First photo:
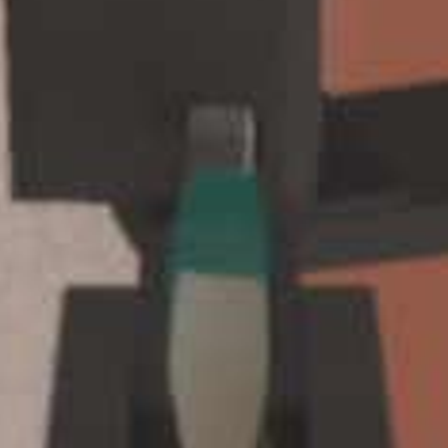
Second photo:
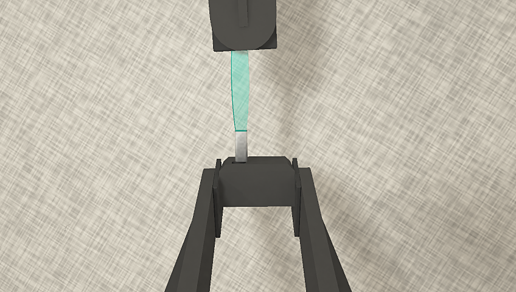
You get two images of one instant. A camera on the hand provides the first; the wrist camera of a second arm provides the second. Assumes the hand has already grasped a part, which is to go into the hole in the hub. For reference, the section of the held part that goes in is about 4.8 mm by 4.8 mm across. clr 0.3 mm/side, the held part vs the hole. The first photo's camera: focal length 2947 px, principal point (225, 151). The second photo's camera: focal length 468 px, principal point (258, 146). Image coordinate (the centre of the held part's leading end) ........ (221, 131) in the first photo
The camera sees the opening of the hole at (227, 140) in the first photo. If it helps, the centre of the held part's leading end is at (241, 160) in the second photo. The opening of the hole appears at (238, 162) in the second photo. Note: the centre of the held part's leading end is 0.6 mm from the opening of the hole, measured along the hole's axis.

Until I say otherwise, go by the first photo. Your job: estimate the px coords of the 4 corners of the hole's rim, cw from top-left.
(193, 108), (262, 109), (262, 171), (193, 170)
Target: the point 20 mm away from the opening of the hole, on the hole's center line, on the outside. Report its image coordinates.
(210, 256)
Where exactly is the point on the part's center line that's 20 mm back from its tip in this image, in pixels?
(220, 247)
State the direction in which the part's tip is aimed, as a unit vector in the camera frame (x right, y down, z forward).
[0.00, -0.43, 0.90]
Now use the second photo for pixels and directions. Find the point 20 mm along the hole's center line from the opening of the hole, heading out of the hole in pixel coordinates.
(238, 111)
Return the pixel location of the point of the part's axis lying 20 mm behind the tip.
(240, 109)
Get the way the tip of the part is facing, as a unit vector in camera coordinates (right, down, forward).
[0.01, 0.98, 0.19]
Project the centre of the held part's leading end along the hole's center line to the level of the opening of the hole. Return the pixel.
(241, 162)
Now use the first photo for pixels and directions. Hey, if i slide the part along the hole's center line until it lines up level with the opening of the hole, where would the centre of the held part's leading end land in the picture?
(221, 128)
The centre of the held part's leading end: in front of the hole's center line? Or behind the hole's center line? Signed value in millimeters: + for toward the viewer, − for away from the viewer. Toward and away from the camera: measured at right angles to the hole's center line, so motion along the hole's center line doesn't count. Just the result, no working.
1.0
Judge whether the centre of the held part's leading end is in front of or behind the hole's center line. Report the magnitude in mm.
1.0 mm in front
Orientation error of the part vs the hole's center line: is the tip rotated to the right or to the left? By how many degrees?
4 deg left
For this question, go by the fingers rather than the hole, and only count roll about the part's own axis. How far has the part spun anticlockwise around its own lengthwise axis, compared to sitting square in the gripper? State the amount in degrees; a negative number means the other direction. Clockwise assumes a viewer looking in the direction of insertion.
0
